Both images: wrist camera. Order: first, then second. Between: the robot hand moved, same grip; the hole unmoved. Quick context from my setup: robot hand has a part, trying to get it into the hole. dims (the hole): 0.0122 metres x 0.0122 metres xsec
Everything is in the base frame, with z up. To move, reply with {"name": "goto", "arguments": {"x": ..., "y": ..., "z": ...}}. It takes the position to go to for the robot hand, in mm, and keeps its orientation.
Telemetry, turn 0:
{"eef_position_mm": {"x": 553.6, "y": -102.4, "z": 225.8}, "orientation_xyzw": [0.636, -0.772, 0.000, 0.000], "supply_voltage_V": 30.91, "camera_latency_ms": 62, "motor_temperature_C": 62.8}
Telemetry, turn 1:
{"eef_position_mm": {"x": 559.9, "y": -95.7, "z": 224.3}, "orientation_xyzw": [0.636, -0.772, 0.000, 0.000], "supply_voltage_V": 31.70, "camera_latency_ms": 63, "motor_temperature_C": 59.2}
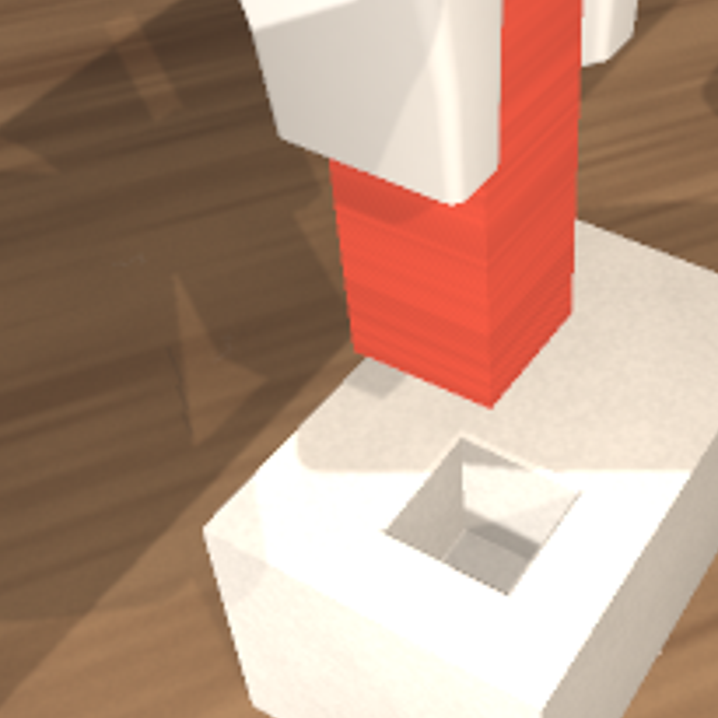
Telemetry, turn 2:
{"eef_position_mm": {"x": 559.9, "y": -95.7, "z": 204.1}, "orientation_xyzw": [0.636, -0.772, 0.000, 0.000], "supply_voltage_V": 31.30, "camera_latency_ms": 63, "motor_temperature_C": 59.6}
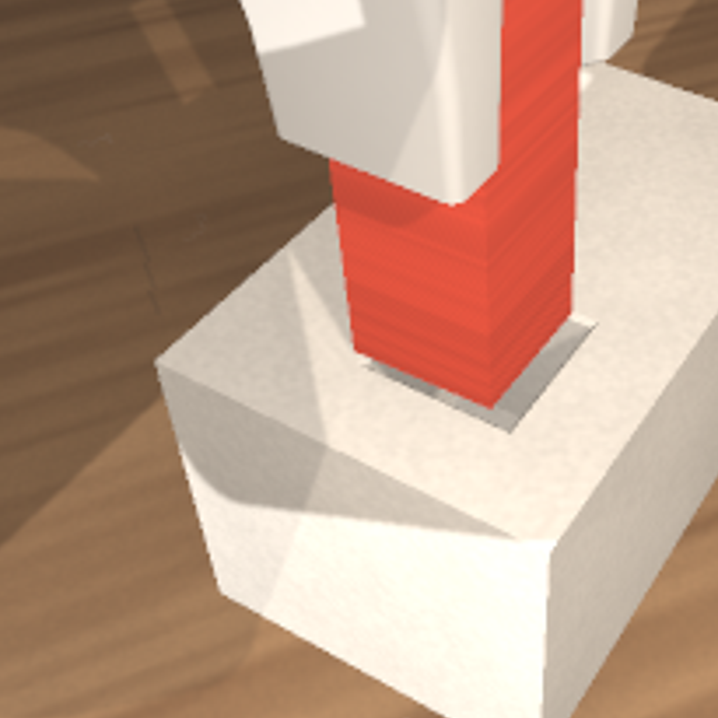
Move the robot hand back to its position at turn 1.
{"name": "goto", "arguments": {"x": 559.9, "y": -95.7, "z": 224.3}}

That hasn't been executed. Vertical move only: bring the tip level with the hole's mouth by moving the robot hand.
{"name": "goto", "arguments": {"x": 559.9, "y": -95.7, "z": 203.6}}

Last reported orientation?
[0.636, -0.772, 0.000, 0.000]

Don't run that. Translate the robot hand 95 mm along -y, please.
{"name": "goto", "arguments": {"x": 559.9, "y": -190.7, "z": 204.1}}
